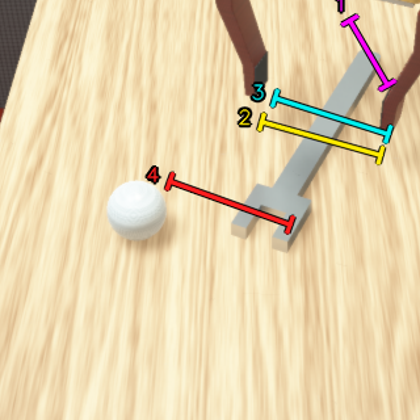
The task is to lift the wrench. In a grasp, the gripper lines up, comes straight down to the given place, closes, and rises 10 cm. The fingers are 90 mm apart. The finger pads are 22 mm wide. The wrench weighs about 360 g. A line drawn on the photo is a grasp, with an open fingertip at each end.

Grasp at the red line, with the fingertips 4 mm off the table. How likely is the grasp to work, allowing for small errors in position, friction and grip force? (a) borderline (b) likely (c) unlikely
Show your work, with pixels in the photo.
Open fingertips: (169, 181) and (290, 224)
Way in: a finger hits the wrench at (292, 215).
Answer: c
